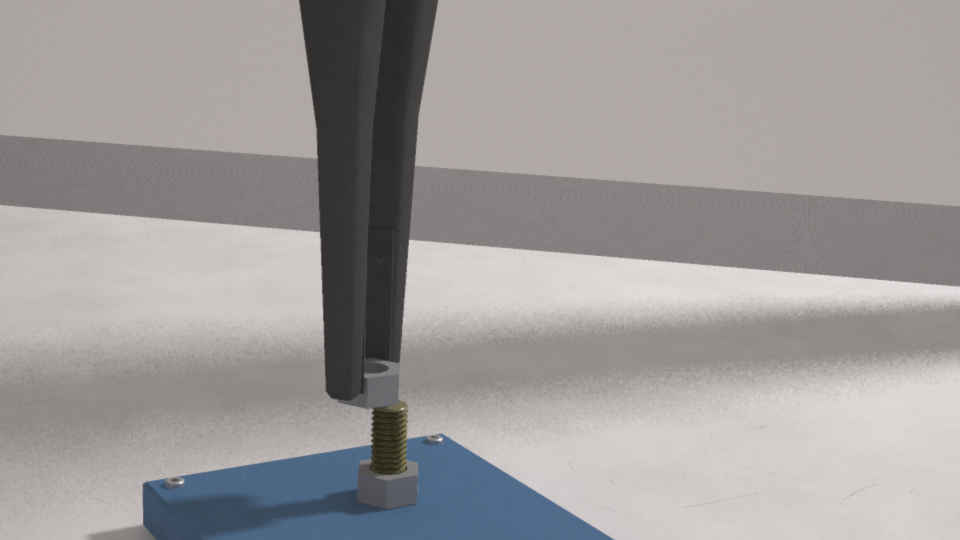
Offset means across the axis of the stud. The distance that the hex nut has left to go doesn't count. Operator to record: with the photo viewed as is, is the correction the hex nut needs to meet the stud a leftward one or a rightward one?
Rightward
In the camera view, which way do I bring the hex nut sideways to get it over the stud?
To the right
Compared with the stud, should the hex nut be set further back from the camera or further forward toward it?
Further back
